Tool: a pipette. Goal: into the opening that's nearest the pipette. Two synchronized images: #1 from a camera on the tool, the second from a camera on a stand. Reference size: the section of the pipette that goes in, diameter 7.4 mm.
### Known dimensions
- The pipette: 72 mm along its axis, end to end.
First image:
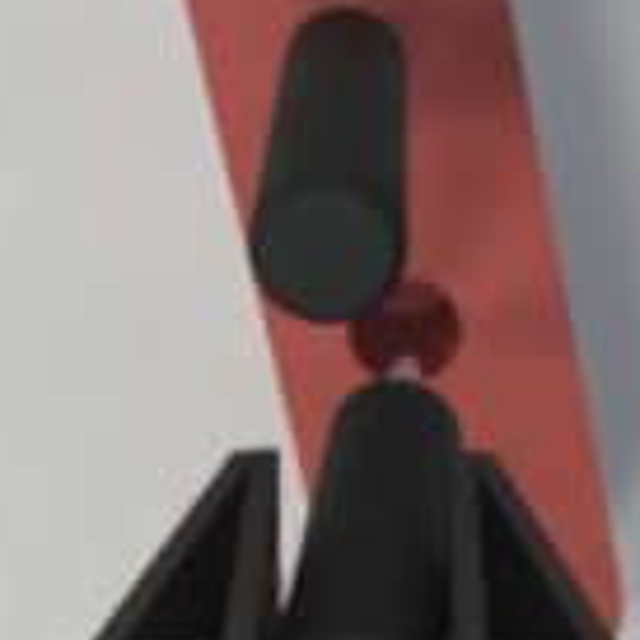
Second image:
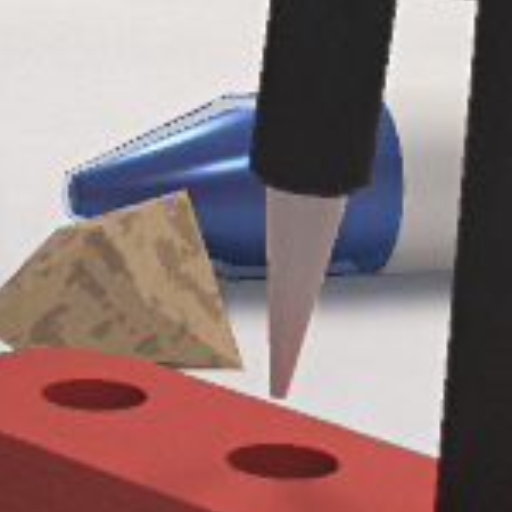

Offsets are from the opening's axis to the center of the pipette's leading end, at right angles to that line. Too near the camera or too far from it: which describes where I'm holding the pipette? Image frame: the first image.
Too far from it.

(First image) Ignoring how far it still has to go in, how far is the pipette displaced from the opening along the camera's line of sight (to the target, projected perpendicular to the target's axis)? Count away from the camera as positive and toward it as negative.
+0.9 mm

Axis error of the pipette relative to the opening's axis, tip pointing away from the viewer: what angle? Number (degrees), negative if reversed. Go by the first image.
3

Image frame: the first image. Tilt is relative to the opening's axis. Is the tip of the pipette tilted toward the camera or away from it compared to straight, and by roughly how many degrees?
Away from the camera, 3°

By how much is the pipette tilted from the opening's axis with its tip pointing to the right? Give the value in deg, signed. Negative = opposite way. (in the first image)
3

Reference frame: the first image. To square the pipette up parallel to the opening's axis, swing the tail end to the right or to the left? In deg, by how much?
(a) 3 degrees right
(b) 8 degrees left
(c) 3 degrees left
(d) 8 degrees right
a
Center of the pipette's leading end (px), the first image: [407, 363]
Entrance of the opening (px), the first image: [404, 331]
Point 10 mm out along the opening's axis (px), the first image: [404, 370]
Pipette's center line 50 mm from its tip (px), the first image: [371, 582]
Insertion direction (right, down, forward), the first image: [0.00, -0.41, 0.91]
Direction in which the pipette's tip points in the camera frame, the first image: [0.05, -0.37, 0.93]
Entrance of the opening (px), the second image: [282, 461]
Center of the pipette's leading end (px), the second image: [278, 396]
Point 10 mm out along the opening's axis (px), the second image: [289, 354]
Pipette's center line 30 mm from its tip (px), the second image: [324, 67]
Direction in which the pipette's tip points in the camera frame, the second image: [-0.08, 0.93, 0.35]
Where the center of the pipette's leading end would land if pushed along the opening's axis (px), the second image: [273, 458]
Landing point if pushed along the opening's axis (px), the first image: [407, 341]

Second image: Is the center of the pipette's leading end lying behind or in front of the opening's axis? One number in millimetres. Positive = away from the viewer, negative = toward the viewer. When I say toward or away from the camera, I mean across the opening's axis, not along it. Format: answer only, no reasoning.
0.6

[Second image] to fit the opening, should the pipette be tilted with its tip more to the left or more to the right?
right

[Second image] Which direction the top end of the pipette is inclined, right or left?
It is inclined to the right.
